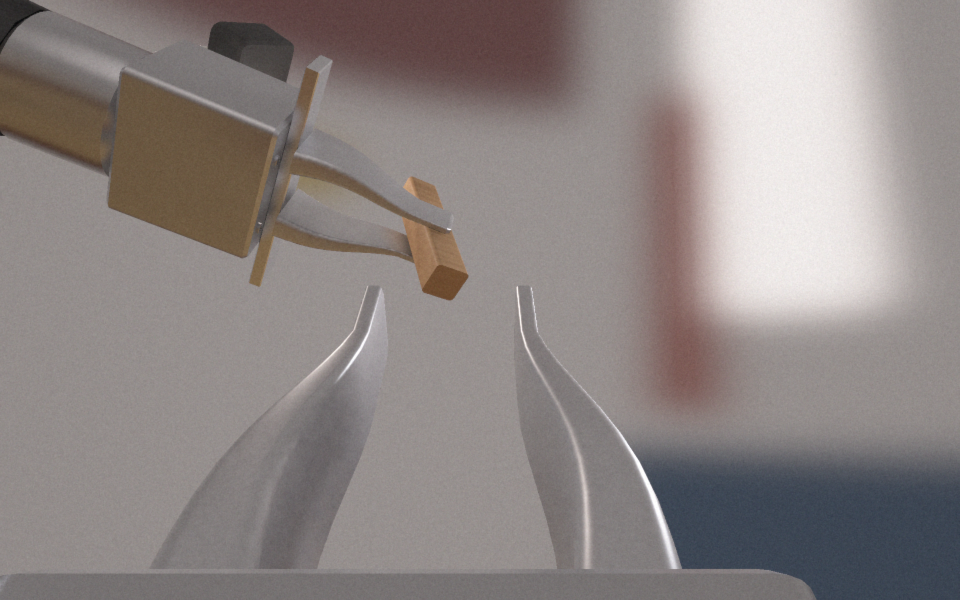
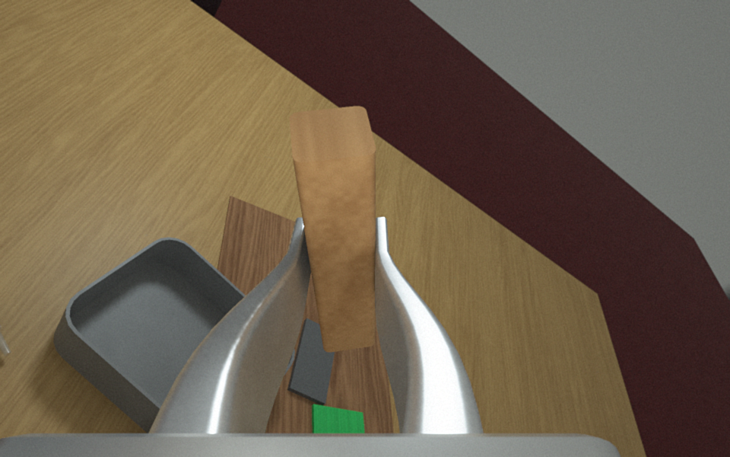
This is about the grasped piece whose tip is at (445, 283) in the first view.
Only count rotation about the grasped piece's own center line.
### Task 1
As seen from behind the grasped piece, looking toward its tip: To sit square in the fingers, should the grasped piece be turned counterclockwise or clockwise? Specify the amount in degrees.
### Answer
Clockwise, 9°
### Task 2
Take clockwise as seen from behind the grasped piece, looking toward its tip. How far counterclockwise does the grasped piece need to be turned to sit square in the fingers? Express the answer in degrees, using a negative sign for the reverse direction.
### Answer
-9
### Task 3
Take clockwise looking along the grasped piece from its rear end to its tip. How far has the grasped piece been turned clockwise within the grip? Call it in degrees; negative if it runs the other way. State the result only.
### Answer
-9
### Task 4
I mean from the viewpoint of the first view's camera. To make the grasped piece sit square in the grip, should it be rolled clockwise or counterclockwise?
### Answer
Counterclockwise
